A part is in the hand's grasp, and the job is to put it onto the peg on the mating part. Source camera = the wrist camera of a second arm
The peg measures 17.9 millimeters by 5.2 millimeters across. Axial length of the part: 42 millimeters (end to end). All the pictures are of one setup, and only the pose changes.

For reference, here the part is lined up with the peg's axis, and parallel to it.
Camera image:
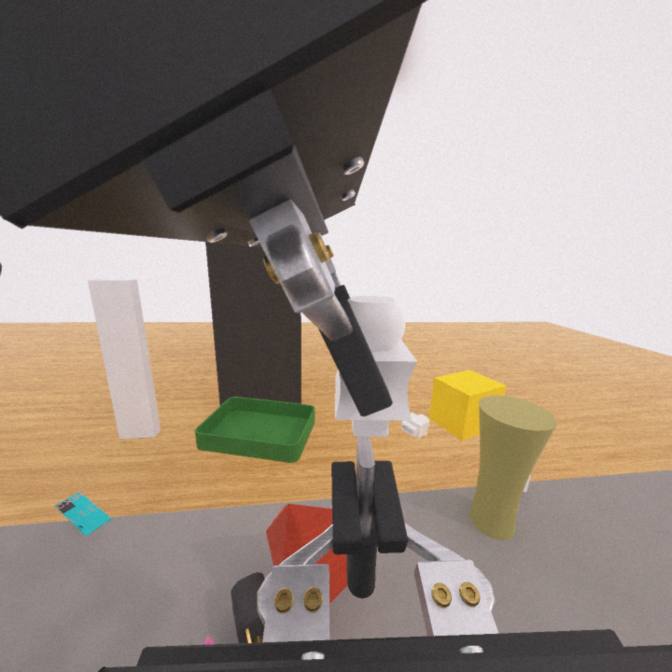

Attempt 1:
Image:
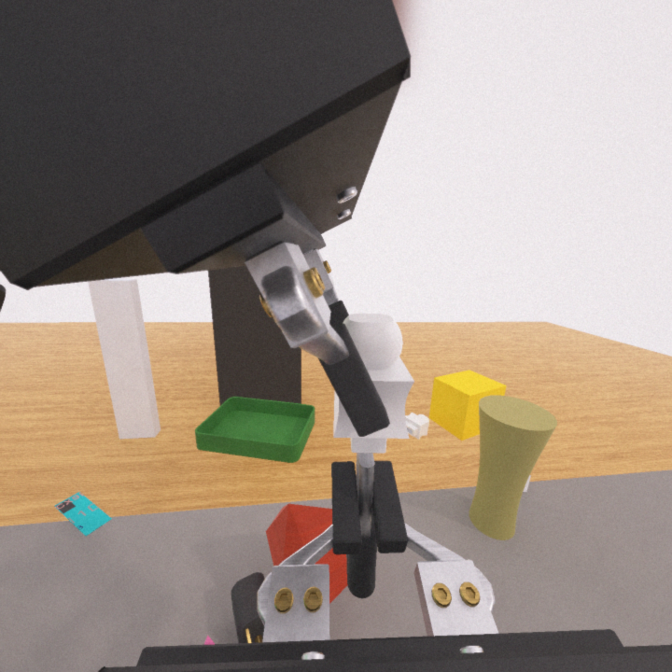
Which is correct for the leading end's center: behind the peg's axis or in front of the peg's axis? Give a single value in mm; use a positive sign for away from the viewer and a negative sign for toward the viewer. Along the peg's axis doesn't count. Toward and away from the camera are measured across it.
-0.3
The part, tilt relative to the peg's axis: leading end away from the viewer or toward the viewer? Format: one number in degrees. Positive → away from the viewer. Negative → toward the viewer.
0
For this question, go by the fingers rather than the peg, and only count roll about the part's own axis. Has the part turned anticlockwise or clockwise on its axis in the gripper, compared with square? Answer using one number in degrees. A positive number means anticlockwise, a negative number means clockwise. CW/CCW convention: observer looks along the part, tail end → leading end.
0
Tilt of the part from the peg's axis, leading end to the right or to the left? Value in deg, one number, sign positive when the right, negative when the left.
0
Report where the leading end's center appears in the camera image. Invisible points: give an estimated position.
(365, 431)
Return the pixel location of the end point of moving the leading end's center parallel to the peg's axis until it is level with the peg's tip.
(364, 450)
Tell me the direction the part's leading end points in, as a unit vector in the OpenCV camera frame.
[-0.01, 0.96, 0.27]
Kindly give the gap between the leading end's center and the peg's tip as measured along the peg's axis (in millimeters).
8.1

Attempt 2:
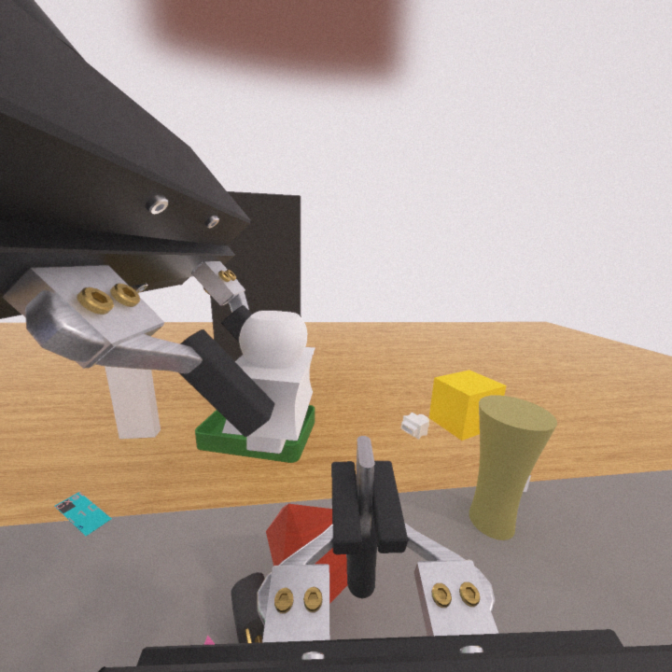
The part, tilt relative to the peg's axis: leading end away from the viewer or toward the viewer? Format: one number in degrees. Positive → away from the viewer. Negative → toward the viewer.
0
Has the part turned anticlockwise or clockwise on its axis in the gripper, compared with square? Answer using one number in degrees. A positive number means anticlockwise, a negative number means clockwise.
-6
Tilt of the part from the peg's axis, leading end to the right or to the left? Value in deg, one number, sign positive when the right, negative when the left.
-3
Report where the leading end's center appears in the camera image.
(273, 430)
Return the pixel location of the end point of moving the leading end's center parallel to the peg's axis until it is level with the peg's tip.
(274, 451)
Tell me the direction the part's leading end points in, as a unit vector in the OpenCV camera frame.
[-0.07, 0.96, 0.27]
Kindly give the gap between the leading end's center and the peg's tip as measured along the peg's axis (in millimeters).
8.7
